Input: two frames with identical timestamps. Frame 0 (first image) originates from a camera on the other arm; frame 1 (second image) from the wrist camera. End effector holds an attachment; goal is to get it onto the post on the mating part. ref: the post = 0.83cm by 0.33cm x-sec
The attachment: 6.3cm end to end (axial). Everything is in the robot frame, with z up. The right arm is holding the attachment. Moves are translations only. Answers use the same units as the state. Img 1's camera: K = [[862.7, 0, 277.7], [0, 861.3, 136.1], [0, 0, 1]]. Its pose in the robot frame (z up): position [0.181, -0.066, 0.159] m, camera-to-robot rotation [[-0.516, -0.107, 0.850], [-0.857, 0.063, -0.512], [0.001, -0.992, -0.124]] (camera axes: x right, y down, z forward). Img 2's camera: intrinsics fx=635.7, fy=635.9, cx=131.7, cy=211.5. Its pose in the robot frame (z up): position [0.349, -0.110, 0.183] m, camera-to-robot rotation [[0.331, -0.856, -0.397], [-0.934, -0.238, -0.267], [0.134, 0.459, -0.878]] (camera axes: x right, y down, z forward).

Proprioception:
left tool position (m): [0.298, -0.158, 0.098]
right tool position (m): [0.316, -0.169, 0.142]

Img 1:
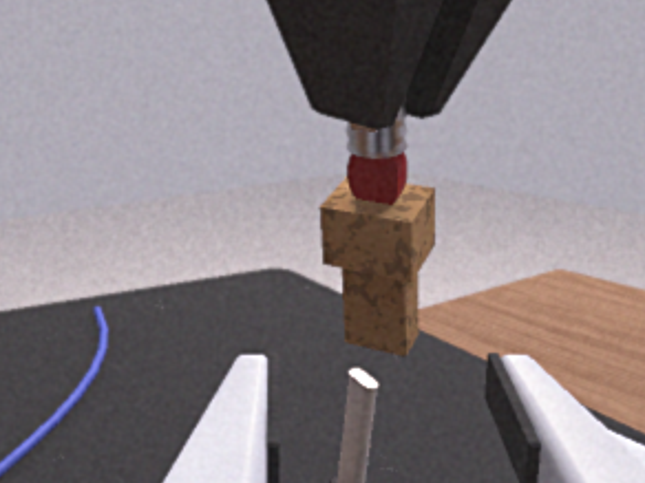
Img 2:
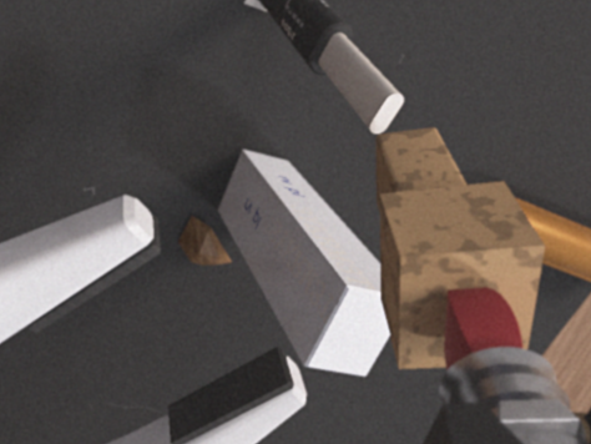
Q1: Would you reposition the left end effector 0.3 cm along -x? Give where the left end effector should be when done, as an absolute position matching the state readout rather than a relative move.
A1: [0.295, -0.158, 0.098]

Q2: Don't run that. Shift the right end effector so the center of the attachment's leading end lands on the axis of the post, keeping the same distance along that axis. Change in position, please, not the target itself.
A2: [0.004, 0.001, 0.001]
